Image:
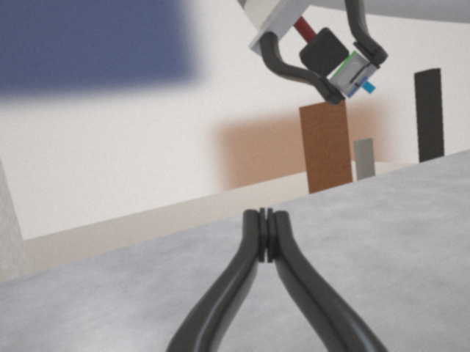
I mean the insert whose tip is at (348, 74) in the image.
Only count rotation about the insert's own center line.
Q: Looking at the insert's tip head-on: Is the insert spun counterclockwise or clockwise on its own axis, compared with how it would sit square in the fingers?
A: counterclockwise
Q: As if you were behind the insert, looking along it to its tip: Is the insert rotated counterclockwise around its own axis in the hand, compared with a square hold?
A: no
